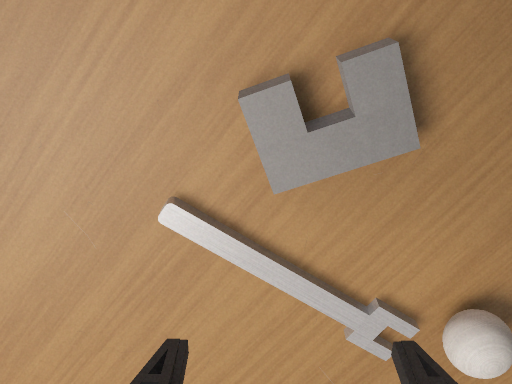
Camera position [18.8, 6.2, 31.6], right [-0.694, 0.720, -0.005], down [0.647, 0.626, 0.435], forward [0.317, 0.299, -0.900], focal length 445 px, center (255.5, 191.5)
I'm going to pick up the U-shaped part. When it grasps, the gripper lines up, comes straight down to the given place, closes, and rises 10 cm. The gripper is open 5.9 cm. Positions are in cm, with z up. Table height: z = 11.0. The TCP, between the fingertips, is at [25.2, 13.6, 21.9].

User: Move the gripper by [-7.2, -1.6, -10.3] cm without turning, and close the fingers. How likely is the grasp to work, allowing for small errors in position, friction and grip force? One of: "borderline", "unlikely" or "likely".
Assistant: likely
